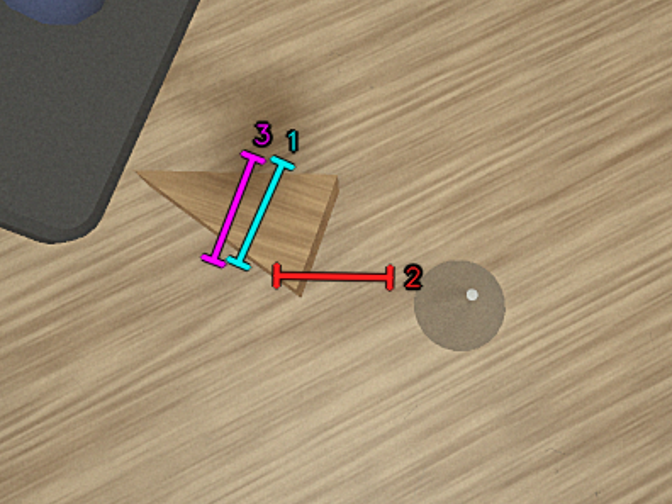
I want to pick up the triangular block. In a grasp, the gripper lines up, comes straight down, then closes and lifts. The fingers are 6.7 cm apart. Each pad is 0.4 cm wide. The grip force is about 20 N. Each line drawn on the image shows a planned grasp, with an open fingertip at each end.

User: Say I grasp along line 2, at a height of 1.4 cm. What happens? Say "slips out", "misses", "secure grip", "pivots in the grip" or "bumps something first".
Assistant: bumps something first
